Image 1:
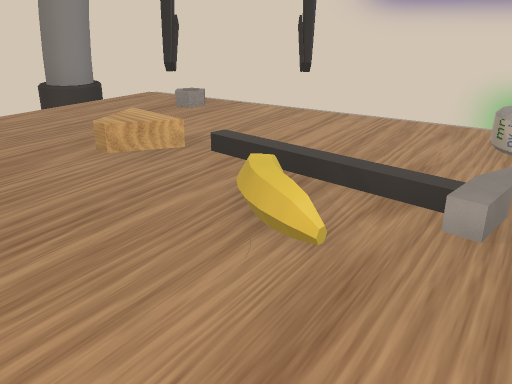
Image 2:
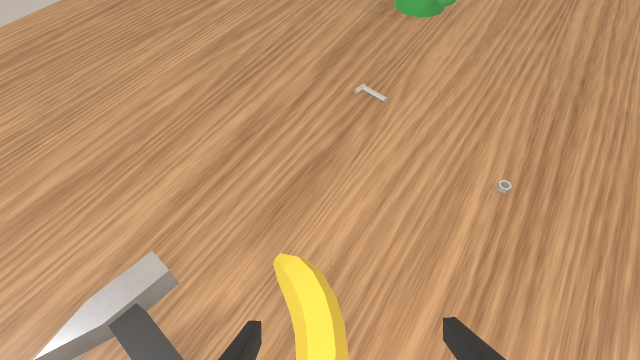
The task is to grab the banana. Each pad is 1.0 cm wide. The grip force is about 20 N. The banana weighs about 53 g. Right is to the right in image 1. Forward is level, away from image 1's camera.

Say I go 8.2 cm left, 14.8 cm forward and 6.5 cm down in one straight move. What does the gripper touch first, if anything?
The trapezoidal wooden block
